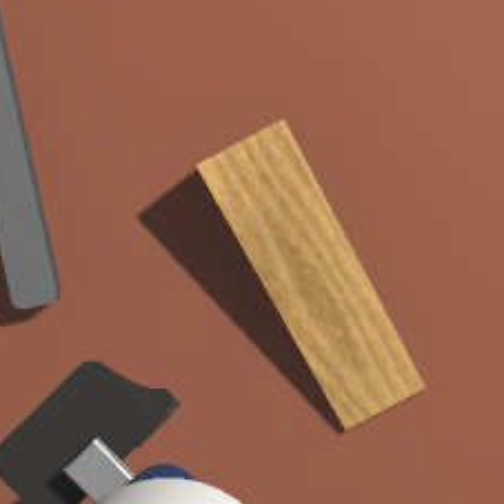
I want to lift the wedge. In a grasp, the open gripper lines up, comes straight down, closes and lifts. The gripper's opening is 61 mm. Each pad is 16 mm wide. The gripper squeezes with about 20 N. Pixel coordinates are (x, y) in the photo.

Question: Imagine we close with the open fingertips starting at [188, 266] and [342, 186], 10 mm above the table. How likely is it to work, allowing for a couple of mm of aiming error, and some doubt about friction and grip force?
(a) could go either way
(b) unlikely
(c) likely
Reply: c
